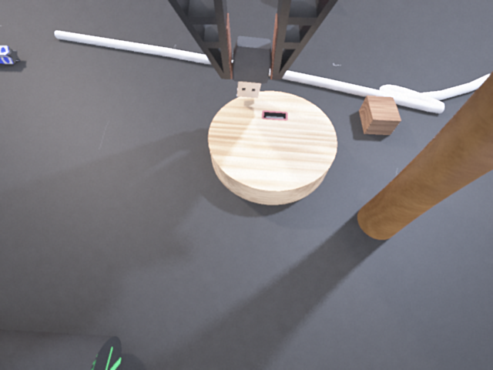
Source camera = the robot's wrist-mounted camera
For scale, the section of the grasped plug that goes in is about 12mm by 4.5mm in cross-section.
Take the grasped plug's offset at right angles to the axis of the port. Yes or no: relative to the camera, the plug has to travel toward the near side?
Yes

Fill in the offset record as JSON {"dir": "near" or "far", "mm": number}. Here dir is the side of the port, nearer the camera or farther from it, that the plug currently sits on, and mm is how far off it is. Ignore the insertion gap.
{"dir": "far", "mm": 11}

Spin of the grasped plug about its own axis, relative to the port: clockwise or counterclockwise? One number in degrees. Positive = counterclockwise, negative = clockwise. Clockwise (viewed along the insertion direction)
3

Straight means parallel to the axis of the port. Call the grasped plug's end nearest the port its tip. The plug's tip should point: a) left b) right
b

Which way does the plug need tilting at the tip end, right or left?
Right
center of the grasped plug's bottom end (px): (247, 94)
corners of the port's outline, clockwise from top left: (263, 111), (286, 113), (286, 119), (263, 117)
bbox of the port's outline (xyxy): [263, 111, 286, 119]
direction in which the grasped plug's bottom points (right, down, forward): [-0.09, 0.46, 0.88]
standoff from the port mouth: 3 mm
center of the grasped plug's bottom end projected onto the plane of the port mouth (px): (247, 99)
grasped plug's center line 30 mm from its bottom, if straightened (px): (248, 41)
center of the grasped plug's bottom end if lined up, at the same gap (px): (275, 110)
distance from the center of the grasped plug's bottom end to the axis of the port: 20 mm
